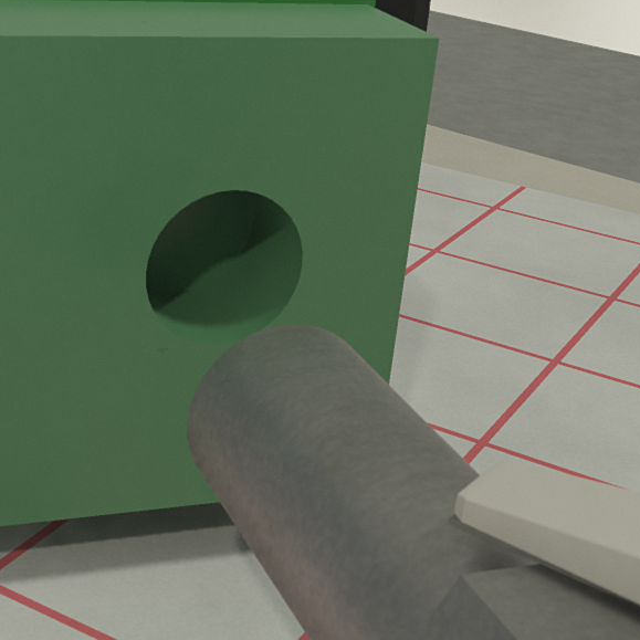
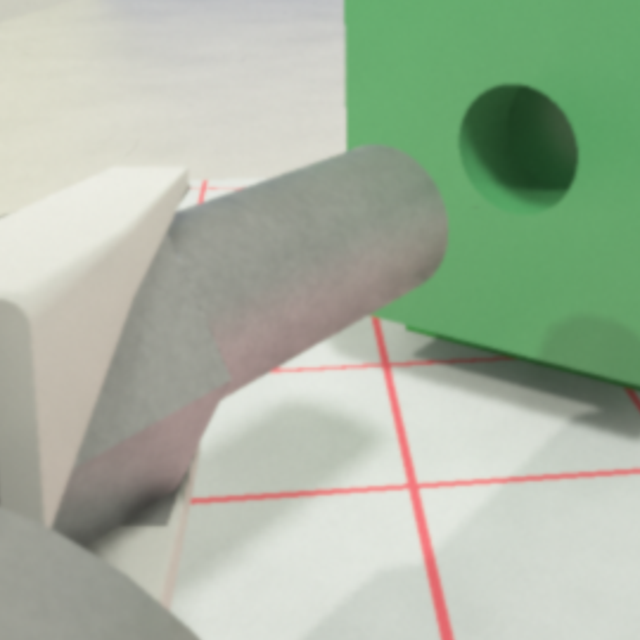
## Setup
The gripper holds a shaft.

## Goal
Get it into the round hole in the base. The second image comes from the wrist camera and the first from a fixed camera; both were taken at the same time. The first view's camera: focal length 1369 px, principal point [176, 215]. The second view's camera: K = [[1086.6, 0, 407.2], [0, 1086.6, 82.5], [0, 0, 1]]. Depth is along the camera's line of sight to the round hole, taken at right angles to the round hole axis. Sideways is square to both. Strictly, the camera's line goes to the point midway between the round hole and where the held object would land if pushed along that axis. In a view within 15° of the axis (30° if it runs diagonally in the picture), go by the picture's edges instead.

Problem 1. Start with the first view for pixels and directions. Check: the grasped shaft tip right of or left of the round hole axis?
left
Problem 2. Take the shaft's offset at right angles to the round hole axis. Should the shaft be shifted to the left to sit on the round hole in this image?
No
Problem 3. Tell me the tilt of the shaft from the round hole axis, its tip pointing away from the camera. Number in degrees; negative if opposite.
0
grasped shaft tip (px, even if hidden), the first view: [273, 406]
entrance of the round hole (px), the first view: [225, 269]
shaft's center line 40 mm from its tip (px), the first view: [415, 580]
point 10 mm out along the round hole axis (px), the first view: [248, 294]
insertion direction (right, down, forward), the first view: [-0.31, -0.34, 0.89]
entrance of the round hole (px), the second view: [516, 149]
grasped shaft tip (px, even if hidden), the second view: [390, 215]
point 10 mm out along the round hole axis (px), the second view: [491, 160]
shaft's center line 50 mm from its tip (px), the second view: [181, 311]
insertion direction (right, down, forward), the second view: [0.55, -0.15, 0.82]
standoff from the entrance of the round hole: 35 mm
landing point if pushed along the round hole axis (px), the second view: [490, 170]
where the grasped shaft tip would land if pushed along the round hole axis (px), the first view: [187, 300]
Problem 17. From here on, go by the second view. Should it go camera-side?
Yes.
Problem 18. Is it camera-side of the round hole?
No.
